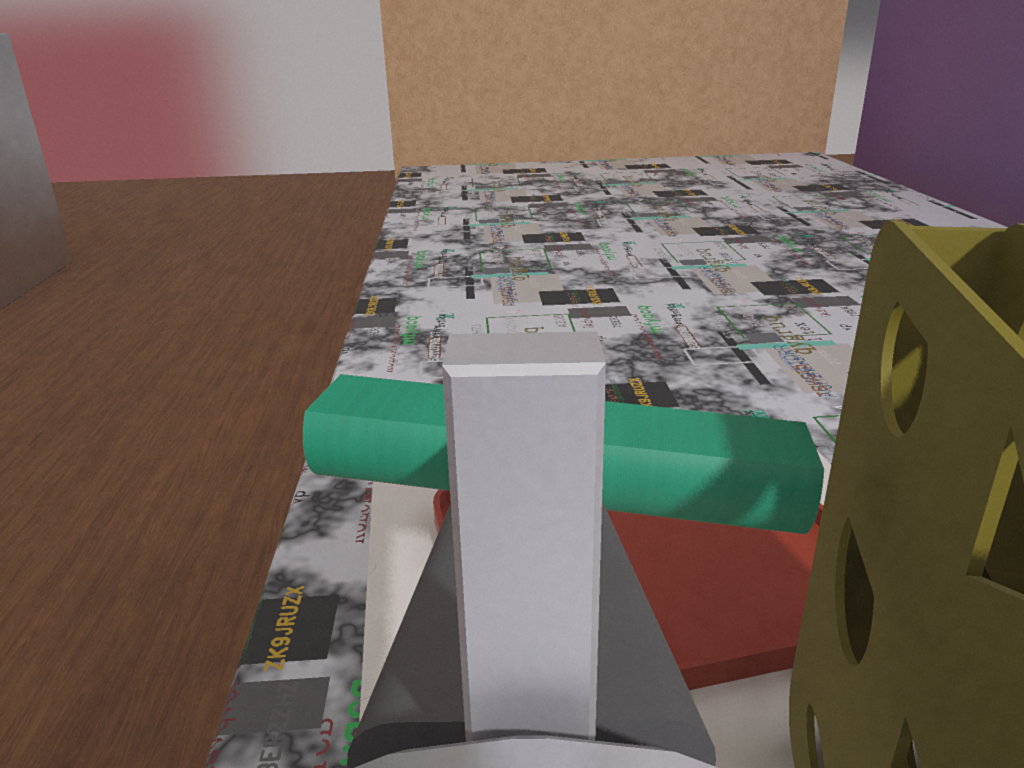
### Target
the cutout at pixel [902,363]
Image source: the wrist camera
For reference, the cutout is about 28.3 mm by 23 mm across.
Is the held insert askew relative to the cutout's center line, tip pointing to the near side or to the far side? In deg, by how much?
3° to the far side
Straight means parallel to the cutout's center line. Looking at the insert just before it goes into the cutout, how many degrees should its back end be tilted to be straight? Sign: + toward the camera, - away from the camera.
-3°
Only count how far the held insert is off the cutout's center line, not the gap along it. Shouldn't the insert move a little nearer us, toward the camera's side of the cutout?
Yes
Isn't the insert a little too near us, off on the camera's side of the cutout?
No
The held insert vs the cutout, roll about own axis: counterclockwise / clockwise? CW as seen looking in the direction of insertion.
Counterclockwise
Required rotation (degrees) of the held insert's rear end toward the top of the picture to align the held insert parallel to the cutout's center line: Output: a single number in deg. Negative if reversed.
-2
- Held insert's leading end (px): (807, 474)
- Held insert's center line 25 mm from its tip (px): (685, 460)
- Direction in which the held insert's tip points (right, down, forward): [0.99, 0.10, -0.14]
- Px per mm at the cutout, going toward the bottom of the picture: 5.2
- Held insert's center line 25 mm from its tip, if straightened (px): (684, 463)
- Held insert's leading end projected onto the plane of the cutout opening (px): (881, 480)
